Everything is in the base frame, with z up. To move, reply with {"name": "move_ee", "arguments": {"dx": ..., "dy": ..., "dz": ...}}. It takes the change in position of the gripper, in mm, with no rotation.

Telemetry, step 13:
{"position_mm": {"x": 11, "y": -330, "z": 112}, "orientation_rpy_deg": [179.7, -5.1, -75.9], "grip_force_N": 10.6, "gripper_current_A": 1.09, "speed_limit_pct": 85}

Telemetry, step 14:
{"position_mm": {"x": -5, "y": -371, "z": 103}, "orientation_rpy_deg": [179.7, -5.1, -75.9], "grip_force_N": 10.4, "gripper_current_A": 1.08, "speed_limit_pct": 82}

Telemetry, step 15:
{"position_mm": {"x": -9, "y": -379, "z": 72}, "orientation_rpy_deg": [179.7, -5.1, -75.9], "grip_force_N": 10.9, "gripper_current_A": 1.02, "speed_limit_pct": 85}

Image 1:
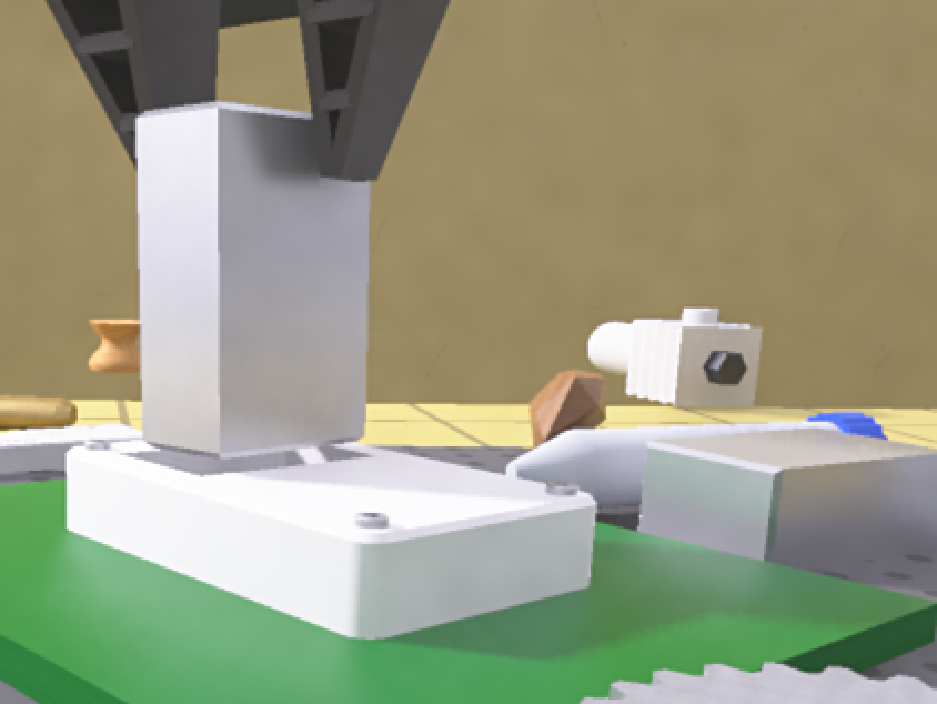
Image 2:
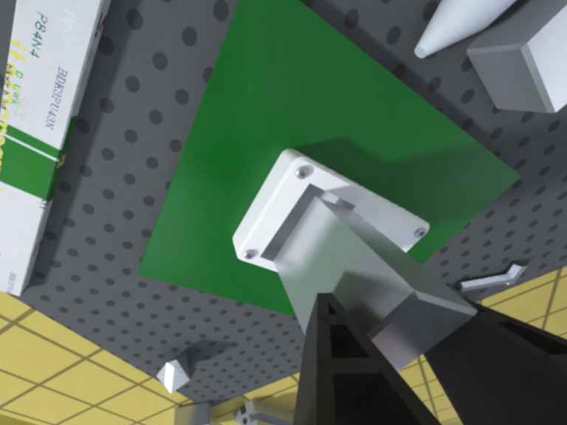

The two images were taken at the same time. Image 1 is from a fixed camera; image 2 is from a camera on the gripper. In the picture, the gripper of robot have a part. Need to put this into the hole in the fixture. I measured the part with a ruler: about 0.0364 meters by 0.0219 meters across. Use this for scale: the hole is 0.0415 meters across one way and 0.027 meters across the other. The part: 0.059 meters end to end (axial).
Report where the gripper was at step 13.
{"x": 11, "y": -330, "z": 112}
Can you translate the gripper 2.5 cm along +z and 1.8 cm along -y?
{"name": "move_ee", "arguments": {"dx": 0, "dy": -18, "dz": 25}}
